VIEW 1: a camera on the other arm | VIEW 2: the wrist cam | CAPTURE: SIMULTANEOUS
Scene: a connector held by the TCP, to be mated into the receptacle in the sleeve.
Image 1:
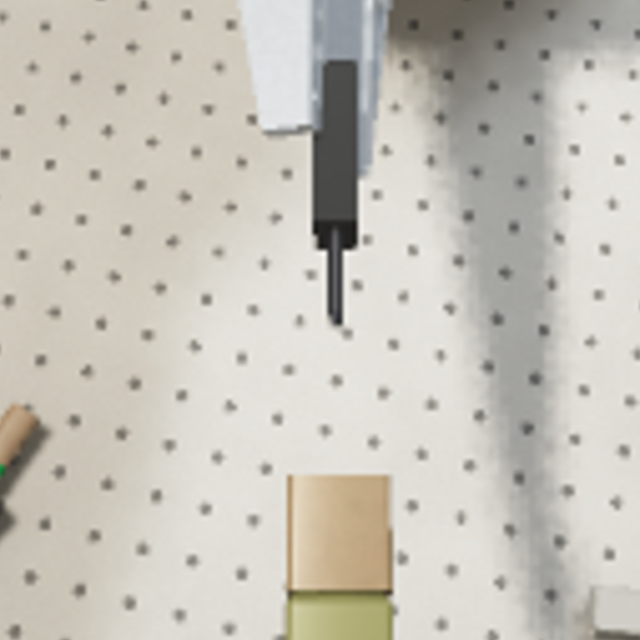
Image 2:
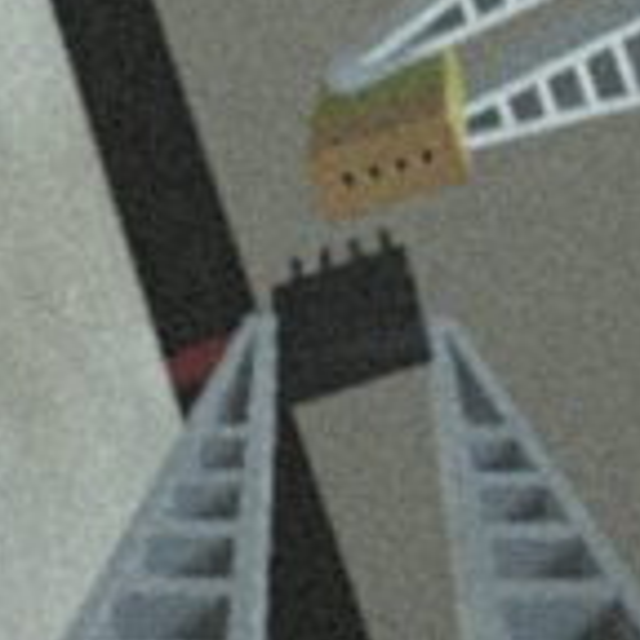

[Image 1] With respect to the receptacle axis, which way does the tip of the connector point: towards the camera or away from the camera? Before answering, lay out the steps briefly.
Tip at [335, 319]
20 mm back along its center line: [335, 127]
If it were straight, that would be at [335, 134]
The difference has a component of 8.7 px towards the camera
At about 3.49 px/mm, that's 8.7 / 3.49 = 2.5 mm
Its tail end leans asin(2.5 / 20) = 7° that way, so its tip points away from the camera
So: away
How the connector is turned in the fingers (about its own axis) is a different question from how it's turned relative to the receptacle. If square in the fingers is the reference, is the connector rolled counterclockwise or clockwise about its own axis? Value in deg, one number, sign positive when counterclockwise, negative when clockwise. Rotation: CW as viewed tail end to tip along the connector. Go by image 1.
17
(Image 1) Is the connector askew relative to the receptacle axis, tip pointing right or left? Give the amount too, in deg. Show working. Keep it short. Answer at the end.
Tip at [335, 319]
20 mm back along its center line: [335, 127]
If it were straight, that would be at [335, 134]
The difference has a component of 0.0 px right
At about 9.41 px/mm, that's 0.0 / 9.41 = 0.0 mm
Its tail end leans asin(0.0 / 20) = 0° that way
So: 0°
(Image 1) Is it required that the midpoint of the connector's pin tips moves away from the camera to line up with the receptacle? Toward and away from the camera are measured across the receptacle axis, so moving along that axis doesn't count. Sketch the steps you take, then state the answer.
Image 1: tip at [335, 319], receptacle at [337, 493]
Image 2: tip at [339, 248], receptacle at [386, 169]
Let g be the gap along the axis, d the offset away from image 1's camera, and s the offset to the right in image 1
s ≈ -0.2 mm
In image 1 it looks 16.5 mm out along the axis: 0.99 g - 0.16 d = 16.5
In image 2 it looks -4.7 mm across the axis (right is positive): -0.93 d - 0.38 s = -4.7
Solving: g = 17.5 mm, d = 5.1 mm
So: no
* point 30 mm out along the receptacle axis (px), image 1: [336, 185]
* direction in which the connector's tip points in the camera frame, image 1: [-0.01, 0.92, -0.38]
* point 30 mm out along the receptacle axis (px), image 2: [378, 290]
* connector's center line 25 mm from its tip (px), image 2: [354, 363]
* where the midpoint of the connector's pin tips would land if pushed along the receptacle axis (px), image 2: [348, 181]
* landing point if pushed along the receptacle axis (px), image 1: [335, 502]
